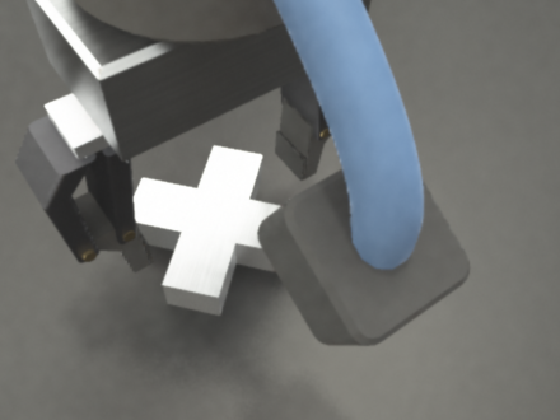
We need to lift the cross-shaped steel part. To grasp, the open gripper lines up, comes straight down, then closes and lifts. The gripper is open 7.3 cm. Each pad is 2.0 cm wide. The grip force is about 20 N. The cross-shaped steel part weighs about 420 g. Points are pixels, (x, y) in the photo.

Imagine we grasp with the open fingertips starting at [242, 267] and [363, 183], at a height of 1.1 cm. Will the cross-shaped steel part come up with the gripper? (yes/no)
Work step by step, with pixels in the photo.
Way in: a finger hits the cross-shaped steel part at [232, 251].
Answer: no
